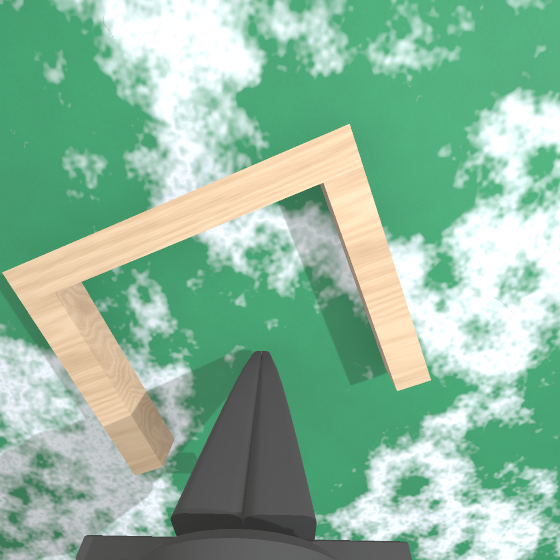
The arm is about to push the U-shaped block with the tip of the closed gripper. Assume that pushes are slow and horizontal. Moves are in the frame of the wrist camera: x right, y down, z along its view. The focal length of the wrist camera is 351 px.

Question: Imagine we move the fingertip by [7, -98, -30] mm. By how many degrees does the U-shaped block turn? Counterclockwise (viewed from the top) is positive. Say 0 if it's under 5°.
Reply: 14

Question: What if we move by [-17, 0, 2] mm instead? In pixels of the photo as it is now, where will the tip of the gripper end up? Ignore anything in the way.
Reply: [225, 353]
